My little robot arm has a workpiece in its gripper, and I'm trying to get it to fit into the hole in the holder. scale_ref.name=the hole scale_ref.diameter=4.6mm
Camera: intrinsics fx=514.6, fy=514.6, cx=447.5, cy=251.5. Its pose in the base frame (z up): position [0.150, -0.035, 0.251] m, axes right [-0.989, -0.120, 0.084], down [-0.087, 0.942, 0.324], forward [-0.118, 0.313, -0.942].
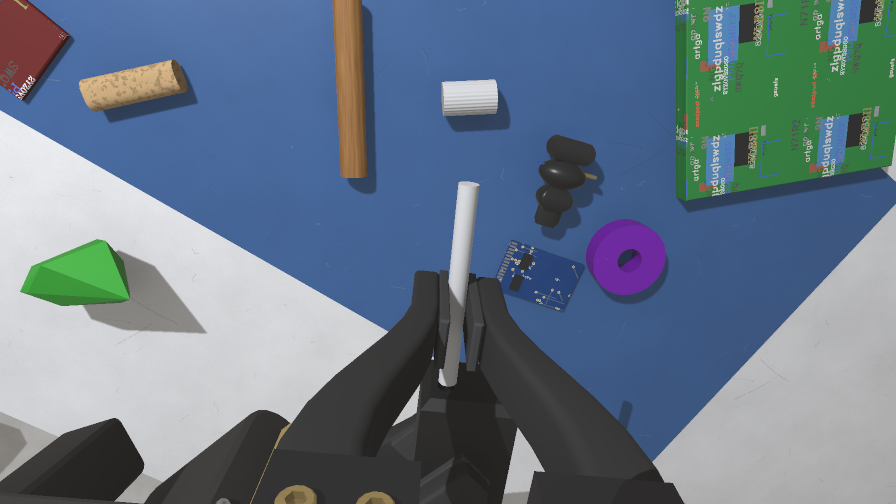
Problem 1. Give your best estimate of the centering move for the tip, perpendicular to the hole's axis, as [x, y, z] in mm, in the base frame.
[-0.1, 0.0, -1.0]

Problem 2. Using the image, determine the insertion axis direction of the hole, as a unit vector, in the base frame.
[0.00, 1.00, -0.03]

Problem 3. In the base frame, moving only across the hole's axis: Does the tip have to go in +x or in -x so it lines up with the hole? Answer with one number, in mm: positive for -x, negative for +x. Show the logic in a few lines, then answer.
Move right ≈ -0.1 mm, along [-0.99, 0.01, 0.16]
Move away from the camera ≈ 1.0 mm, along [-0.16, -0.03, -0.99]
x: -0.1 × -0.99 + 1.0 × -0.16 = -0.1 mm
Final answer: 0.1

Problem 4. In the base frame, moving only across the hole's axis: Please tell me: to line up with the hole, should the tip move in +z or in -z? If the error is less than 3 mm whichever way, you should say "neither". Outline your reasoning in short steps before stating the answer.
Move right ≈ -0.1 mm, along [-0.99, 0.01, 0.16]
Move away from the camera ≈ 1.0 mm, along [-0.16, -0.03, -0.99]
z: -0.1 × 0.16 + 1.0 × -0.99 = -1.0 mm
Final answer: neither

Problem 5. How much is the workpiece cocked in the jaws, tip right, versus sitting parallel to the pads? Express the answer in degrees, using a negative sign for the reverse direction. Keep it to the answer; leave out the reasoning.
2

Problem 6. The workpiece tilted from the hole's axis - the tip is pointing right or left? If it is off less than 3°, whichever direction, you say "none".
none

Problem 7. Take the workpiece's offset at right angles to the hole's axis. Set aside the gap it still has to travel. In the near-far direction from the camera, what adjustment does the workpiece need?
Move it farther from the camera.

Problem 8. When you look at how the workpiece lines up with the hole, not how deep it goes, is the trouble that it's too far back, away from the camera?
No

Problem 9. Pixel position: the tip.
(447, 381)

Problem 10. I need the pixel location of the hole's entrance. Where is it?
(446, 385)

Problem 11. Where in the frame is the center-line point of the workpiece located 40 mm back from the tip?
(464, 221)

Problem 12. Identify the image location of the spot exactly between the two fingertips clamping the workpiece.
(454, 291)

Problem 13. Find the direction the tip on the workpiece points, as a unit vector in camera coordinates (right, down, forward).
[-0.09, 0.93, 0.35]

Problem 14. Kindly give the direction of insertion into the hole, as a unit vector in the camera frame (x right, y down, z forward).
[-0.12, 0.93, 0.34]

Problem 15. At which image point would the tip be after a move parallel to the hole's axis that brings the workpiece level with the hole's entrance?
(446, 387)

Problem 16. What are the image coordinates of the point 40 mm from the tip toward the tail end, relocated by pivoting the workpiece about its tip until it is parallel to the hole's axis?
(470, 221)
